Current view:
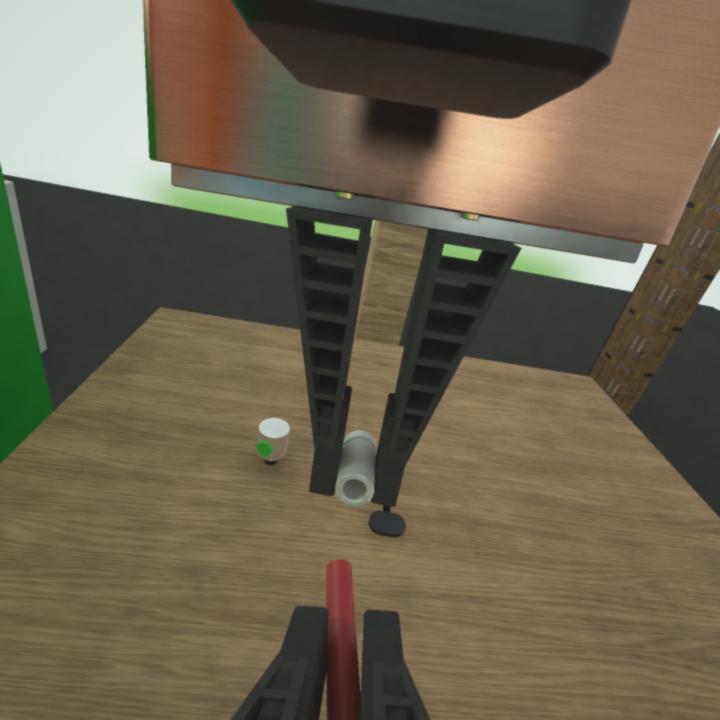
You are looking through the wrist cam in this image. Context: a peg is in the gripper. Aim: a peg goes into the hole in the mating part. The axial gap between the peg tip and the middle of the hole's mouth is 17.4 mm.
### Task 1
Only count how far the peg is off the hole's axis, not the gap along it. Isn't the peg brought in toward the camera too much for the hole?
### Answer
No
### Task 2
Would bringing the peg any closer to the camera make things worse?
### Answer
No
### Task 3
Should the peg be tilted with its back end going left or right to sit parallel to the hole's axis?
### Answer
left
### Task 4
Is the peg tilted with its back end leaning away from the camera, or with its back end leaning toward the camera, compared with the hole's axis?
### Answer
away
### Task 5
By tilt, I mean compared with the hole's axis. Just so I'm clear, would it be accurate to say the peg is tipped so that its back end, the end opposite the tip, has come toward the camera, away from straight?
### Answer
No
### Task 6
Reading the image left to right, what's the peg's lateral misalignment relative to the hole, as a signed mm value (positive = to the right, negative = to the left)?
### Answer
-1.9 mm
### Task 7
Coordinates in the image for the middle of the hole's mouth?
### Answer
[354, 490]
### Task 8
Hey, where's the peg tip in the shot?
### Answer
[338, 568]
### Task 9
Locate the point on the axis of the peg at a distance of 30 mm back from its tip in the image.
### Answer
[342, 671]
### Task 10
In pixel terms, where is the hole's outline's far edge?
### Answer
[353, 501]
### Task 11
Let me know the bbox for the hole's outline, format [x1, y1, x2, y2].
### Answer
[342, 480, 366, 501]
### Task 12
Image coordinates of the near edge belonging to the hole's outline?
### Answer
[355, 480]
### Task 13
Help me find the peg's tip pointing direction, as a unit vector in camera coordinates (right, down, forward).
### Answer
[-0.08, -0.44, 0.89]
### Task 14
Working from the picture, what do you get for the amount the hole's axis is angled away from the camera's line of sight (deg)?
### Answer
37°
